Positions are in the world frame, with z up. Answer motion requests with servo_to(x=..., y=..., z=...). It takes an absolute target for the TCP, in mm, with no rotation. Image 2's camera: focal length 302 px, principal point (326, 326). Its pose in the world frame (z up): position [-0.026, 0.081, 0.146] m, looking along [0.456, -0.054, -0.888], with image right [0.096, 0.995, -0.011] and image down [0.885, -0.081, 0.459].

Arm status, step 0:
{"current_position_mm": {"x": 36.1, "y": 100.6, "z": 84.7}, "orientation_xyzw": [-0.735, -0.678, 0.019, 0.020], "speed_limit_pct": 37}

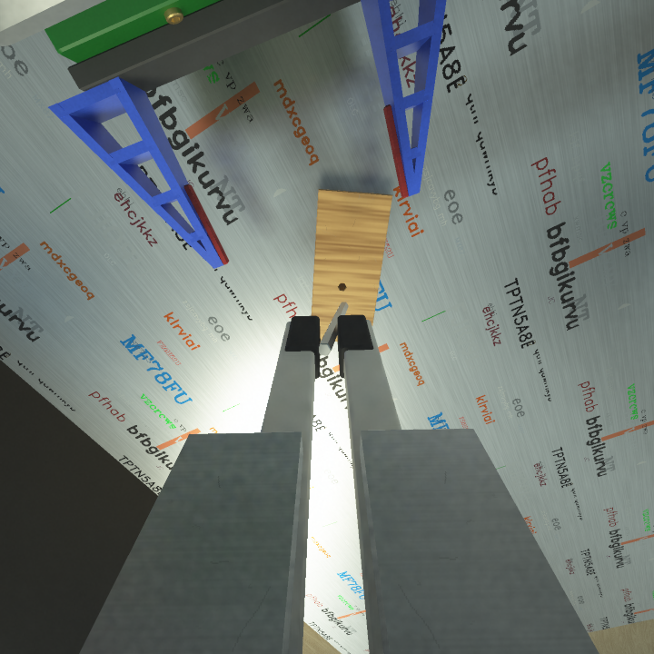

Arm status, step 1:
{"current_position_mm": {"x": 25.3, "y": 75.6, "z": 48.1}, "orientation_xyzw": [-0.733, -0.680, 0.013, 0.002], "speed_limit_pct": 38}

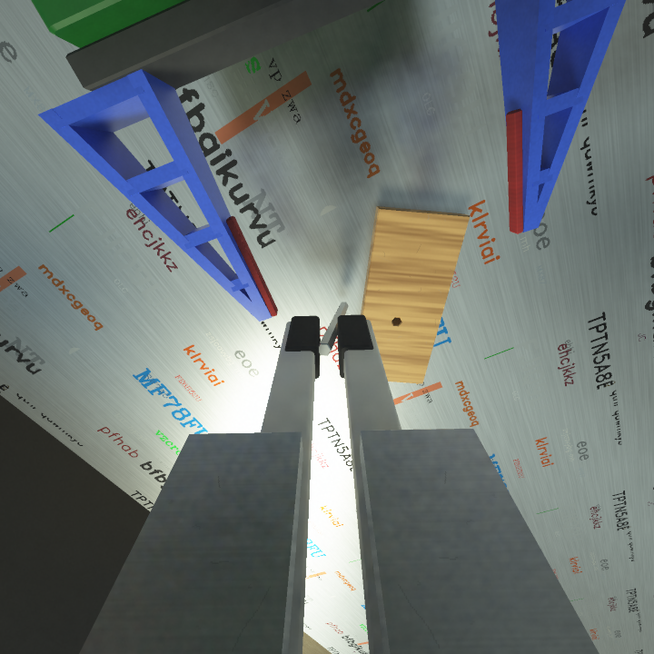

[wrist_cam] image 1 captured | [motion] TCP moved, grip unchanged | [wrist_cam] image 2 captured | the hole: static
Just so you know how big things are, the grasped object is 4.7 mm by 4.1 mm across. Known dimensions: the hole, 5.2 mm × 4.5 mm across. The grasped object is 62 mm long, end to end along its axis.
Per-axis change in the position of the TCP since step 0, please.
{"x": -10.8, "y": -25.0, "z": -36.6}

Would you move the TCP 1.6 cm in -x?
servo_to(x=9.3, y=75.6, z=48.1)
